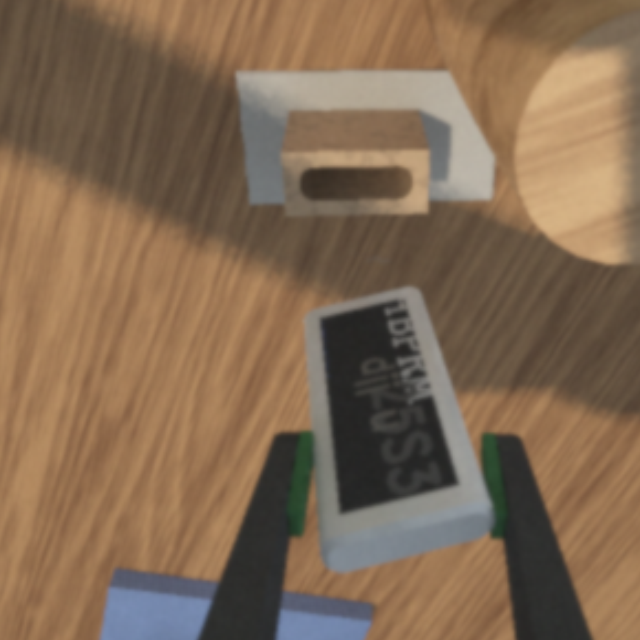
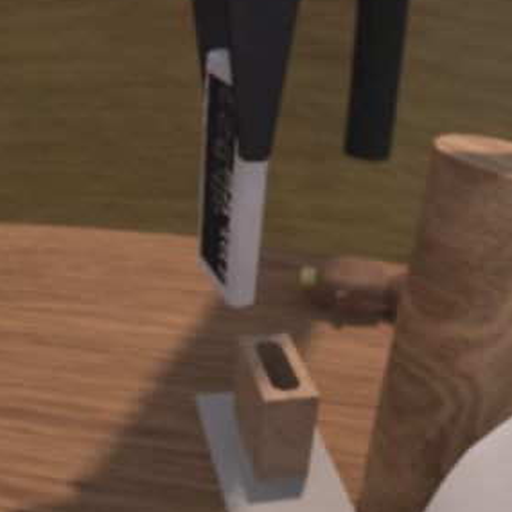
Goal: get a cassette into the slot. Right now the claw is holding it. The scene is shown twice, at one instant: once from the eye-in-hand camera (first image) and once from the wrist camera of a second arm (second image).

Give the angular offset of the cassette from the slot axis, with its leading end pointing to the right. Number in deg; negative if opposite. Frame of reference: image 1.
-5

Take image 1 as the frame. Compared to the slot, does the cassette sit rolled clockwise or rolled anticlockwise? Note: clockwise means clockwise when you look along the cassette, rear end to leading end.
anticlockwise

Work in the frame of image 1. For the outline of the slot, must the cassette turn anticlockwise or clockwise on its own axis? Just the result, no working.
clockwise

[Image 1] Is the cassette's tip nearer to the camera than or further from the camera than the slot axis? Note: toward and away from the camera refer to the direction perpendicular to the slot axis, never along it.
further

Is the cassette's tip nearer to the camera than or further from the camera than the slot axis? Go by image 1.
further

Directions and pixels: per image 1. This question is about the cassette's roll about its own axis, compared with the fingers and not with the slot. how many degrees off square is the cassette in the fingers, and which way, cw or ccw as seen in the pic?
11° ccw

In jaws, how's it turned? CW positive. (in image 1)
-11°

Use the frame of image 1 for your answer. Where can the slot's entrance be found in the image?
(356,183)

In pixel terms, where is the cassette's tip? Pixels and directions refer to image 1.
(363,310)

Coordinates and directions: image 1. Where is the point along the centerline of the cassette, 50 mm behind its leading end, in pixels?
(395,470)

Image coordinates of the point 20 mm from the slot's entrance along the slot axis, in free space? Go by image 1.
(357,218)

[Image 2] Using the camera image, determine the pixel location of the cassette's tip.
(224,283)

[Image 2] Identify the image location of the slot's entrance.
(276,364)

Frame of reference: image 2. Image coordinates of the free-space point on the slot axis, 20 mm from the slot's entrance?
(282,309)

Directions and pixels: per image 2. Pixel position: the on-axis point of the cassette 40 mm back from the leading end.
(233,154)

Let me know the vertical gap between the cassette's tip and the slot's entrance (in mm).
30.2 mm

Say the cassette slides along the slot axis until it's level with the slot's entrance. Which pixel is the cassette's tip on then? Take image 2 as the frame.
(221,370)

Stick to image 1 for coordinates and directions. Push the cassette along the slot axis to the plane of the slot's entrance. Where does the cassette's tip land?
(360,247)

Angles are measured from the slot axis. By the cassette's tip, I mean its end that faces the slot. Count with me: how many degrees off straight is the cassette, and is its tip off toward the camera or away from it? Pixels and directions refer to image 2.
5 degrees, away from the camera.

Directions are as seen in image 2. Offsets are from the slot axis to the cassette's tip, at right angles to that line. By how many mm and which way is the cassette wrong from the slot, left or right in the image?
17.2 mm left

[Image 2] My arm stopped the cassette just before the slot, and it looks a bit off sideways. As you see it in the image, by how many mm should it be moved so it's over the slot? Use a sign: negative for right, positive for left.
-17.2 mm
